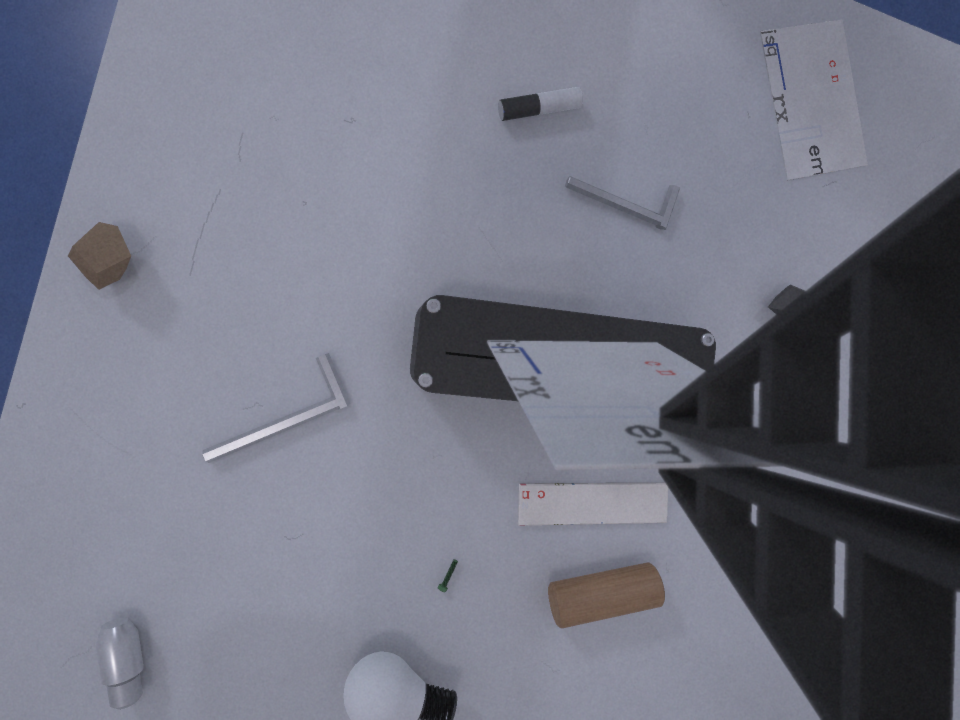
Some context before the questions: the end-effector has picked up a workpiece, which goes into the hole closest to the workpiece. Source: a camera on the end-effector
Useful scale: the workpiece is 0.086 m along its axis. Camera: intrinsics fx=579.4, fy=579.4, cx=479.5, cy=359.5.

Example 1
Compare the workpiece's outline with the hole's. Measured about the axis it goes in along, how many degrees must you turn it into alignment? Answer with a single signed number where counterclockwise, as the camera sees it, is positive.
-6.0 degrees
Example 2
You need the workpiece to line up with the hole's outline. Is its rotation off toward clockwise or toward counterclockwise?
It's off toward counterclockwise.
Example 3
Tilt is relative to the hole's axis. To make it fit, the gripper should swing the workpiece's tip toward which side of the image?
Left
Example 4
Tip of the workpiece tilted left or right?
Right
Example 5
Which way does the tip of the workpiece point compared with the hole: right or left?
Right
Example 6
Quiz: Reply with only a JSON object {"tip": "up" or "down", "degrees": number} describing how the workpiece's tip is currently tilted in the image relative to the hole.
{"tip": "up", "degrees": 14.5}
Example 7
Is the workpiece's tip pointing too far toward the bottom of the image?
No
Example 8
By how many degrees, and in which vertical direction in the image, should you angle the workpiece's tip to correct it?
14.5° down
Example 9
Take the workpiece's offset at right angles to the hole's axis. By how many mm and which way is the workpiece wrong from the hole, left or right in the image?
3.2 mm right
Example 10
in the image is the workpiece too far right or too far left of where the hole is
too far right
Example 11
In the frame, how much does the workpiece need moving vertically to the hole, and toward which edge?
6.8 mm, toward the bottom edge
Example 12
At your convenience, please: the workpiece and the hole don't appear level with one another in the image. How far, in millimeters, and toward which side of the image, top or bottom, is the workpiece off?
Toward the top, 6.8 mm
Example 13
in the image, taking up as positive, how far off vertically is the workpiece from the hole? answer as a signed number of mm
+6.8 mm
